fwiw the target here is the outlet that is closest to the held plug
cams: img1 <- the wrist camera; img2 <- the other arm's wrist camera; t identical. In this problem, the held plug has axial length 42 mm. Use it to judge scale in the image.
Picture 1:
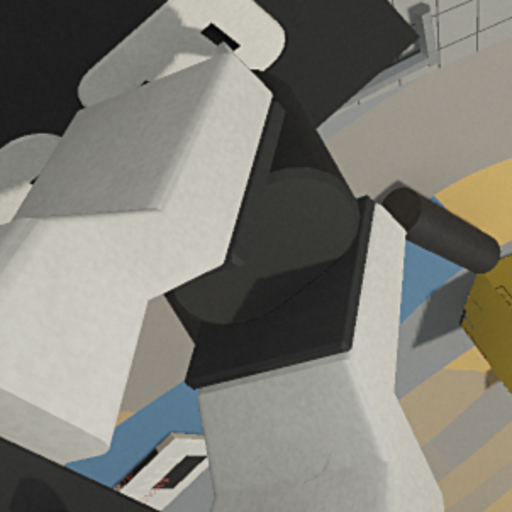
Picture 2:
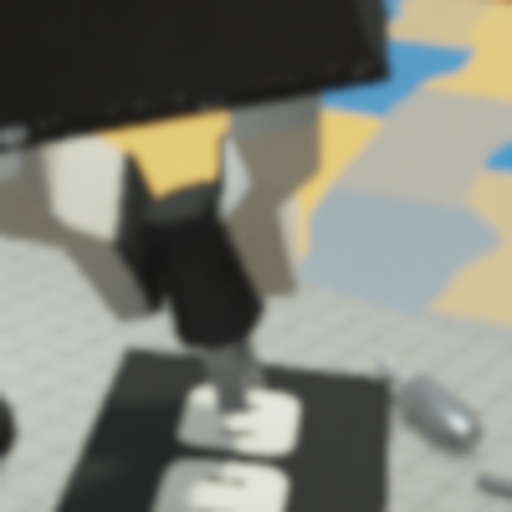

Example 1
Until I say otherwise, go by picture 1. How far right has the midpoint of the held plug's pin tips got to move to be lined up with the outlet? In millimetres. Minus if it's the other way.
0.2

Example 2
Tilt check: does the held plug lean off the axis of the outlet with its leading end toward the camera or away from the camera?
Away

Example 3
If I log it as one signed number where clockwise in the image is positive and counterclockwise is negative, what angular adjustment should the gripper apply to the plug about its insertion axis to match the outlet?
-4°

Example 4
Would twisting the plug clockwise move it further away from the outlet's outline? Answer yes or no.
Yes

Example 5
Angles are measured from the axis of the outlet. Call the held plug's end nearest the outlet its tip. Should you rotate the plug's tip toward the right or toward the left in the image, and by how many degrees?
Toward the left, 5°

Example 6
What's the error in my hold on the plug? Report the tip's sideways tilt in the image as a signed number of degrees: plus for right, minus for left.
5°

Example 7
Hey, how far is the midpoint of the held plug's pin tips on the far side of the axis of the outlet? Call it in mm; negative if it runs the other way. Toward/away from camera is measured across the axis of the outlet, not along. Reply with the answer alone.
0.1
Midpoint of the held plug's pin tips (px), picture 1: (198, 85)
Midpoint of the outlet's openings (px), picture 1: (188, 67)
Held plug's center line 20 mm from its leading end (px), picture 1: (226, 153)
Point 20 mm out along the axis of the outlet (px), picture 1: (247, 154)
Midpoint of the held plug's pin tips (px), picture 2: (242, 400)
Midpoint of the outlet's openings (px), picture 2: (240, 418)
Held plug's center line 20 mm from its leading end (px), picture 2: (217, 307)
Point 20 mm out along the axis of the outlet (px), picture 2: (249, 325)
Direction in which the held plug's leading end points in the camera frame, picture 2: [0.21, 0.90, 0.38]
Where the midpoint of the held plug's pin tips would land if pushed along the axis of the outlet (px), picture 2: (240, 418)
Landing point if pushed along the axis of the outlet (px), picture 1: (187, 68)

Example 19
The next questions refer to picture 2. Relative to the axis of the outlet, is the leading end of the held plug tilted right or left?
Right

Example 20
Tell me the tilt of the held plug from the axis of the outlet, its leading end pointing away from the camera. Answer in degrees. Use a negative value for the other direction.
-1

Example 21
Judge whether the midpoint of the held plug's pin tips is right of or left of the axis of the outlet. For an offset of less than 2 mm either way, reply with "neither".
neither
